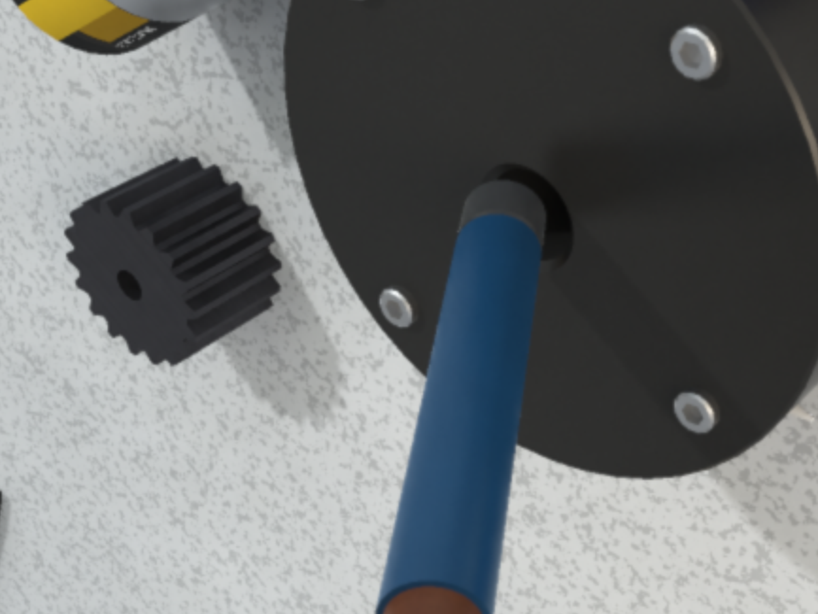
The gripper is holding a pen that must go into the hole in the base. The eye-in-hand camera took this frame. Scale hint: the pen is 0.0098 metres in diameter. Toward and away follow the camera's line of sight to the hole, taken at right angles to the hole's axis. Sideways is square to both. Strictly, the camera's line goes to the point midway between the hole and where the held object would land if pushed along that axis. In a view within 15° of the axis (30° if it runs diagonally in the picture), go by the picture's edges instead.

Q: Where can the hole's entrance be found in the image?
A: (525, 218)
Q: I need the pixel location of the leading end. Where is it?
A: (505, 212)
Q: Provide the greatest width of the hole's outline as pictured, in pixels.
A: 101 px
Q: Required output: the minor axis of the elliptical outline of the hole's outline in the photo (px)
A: 69 px
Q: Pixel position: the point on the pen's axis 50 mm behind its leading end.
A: (457, 486)
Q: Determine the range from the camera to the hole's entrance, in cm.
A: 18.9 cm
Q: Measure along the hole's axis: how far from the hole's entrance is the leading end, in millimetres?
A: 5.1 mm
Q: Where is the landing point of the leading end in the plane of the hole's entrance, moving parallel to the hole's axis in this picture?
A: (530, 195)
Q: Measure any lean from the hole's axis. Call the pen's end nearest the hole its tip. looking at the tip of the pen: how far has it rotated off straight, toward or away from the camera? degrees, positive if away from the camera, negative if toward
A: +24°
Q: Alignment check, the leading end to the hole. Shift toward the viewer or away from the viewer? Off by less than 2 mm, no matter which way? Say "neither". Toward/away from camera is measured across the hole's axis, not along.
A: Away
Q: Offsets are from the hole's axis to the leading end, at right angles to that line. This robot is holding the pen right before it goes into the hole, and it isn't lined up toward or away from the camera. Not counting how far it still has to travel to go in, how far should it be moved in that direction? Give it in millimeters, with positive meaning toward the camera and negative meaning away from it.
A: -3.1 mm
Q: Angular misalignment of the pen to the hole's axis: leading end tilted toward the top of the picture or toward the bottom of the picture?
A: Up
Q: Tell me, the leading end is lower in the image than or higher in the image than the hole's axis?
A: Higher
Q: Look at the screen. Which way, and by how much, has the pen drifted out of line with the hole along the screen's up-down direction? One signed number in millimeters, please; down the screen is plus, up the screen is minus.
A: -2.0 mm
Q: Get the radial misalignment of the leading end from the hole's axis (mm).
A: 3.6 mm
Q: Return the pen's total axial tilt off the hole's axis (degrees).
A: 32 deg
